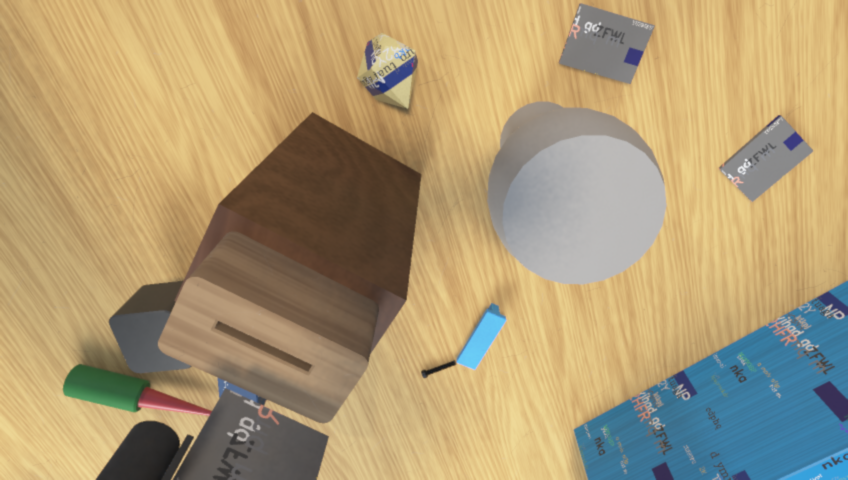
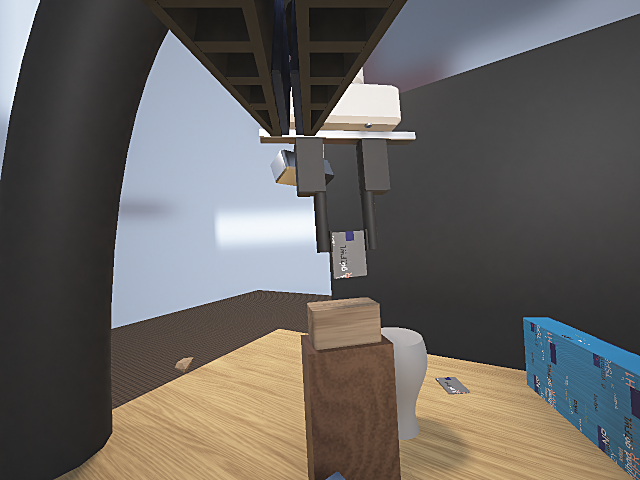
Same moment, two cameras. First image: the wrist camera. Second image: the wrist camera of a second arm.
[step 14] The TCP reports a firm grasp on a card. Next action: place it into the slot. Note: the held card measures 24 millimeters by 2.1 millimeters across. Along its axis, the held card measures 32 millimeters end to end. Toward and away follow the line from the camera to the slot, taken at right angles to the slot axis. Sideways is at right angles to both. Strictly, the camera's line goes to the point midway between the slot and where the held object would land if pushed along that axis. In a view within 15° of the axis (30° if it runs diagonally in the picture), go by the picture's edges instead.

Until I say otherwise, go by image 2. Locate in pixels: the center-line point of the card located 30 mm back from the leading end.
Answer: [347, 234]

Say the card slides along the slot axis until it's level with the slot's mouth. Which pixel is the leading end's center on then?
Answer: [351, 301]

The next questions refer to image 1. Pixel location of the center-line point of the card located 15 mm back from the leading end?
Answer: [252, 472]

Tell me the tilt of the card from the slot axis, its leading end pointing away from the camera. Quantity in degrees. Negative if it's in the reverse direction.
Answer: 1

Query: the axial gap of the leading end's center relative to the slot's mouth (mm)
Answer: 18 mm

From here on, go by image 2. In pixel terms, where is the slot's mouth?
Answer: [340, 303]

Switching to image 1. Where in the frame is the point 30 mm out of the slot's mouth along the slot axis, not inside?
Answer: [215, 445]

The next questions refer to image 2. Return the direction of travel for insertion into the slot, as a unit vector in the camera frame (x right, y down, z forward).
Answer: [0.05, 1.00, -0.01]

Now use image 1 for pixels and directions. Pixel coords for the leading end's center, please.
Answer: [276, 415]

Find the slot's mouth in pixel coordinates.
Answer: [263, 348]

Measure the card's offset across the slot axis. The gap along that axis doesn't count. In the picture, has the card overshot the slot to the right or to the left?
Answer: It has overshot to the right.

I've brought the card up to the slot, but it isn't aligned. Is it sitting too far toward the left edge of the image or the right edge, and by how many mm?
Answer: The right edge, 9 mm

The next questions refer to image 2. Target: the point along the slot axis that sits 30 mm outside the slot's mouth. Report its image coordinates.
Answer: [337, 260]

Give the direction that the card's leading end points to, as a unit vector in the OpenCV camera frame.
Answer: [0.08, 1.00, -0.01]

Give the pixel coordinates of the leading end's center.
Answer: [350, 276]

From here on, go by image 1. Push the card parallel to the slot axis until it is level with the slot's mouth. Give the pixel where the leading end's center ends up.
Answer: [296, 362]

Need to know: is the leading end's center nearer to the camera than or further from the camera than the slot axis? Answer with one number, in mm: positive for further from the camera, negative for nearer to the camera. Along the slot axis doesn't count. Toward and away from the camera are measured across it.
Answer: 0
